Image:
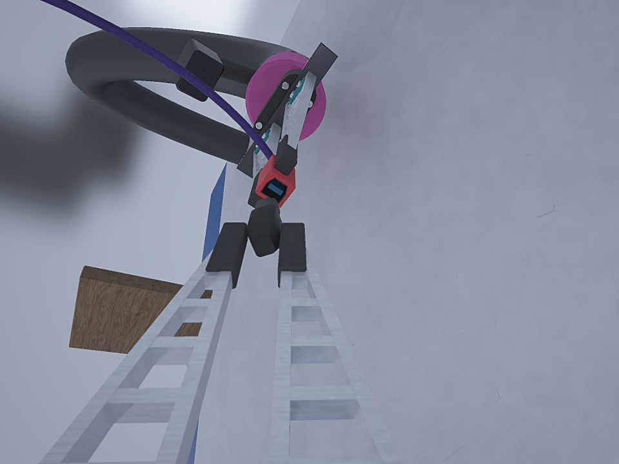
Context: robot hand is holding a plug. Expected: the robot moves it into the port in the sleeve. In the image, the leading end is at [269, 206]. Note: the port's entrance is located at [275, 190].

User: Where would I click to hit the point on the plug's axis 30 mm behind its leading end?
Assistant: [263, 242]
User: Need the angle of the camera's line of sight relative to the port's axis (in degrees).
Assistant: 22 degrees
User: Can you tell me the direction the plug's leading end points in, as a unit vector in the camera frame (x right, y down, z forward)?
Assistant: [-0.03, -0.45, 0.89]
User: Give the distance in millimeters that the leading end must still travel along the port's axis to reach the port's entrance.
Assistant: 9.8 mm
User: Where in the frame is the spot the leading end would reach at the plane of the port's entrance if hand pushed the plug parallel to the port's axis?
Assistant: [270, 197]
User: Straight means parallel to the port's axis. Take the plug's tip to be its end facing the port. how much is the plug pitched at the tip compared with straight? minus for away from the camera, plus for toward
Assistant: -2°
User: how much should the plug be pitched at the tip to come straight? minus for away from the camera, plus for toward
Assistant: +2°
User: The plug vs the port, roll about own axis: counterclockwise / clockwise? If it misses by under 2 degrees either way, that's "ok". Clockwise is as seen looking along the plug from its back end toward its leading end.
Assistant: Clockwise
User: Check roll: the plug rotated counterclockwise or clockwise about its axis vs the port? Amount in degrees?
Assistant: Clockwise, 36 degrees
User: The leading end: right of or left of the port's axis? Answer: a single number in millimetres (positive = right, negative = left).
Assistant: -1.7
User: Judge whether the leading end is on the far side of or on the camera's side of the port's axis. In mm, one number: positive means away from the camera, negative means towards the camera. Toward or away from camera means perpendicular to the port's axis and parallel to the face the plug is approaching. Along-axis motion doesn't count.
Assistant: 3.4
